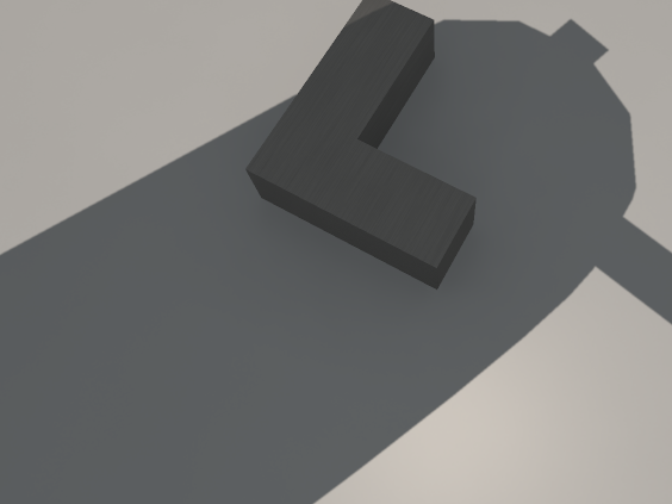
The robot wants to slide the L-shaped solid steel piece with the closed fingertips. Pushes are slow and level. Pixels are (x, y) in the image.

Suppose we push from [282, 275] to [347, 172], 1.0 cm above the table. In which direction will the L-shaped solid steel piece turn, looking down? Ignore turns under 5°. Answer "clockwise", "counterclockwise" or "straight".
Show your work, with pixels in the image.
In the image, it goes mostly up.
The center of mass is at [364, 145].
The push's line passes through the center of mass.
Pushing up, through the center of mass, slides it with almost no turn.
Answer: straight
